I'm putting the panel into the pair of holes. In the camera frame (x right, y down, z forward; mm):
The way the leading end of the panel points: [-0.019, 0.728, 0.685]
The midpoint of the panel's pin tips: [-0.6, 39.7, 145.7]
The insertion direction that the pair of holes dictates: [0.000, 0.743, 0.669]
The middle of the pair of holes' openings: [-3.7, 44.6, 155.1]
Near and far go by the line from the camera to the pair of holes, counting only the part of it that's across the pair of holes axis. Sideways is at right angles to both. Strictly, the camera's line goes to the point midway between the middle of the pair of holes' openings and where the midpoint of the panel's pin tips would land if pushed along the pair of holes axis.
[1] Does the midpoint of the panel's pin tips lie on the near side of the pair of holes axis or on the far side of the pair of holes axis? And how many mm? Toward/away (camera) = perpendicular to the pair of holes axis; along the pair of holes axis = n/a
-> 4 mm to the near side

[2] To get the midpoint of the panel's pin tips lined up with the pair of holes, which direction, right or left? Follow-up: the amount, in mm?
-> 3 mm left

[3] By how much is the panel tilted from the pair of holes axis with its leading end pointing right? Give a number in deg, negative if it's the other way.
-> -1

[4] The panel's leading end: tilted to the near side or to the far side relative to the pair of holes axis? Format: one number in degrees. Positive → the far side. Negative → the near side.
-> 1
